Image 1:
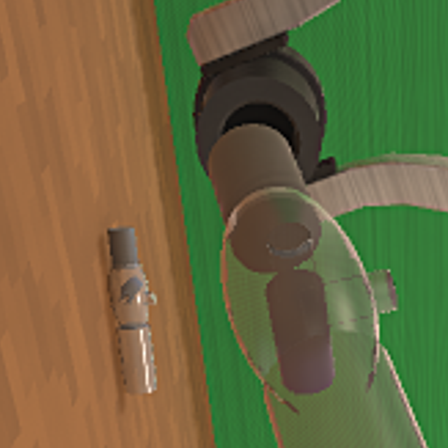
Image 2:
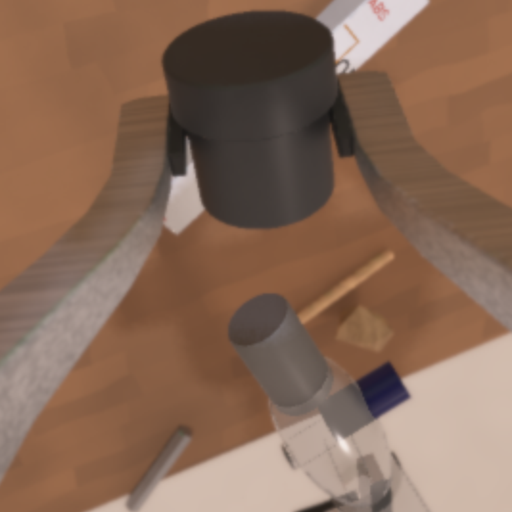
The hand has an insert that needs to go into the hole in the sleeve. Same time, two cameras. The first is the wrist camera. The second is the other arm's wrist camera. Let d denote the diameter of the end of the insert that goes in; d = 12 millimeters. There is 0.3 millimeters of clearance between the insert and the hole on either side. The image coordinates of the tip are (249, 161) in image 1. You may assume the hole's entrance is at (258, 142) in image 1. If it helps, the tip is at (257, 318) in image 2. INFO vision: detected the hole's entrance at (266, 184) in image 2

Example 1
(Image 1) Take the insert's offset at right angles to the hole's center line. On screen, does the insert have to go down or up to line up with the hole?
Down

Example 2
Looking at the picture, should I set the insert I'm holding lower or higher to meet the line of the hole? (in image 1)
lower

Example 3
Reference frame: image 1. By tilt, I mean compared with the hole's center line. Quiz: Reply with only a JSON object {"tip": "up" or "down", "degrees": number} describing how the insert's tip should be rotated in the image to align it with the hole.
{"tip": "down", "degrees": 17}

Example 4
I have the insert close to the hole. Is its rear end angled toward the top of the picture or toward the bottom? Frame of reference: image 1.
Bottom

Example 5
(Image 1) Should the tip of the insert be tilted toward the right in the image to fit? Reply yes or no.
yes

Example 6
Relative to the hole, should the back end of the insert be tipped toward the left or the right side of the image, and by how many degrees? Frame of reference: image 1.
Toward the left side, 12 degrees
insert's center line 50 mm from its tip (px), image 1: (339, 414)
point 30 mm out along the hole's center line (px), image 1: (255, 201)
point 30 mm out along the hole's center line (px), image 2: (286, 323)
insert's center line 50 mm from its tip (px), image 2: (375, 495)
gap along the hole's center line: 0.0270 m
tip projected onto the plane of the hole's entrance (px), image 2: (235, 192)
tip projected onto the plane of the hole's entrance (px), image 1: (253, 112)
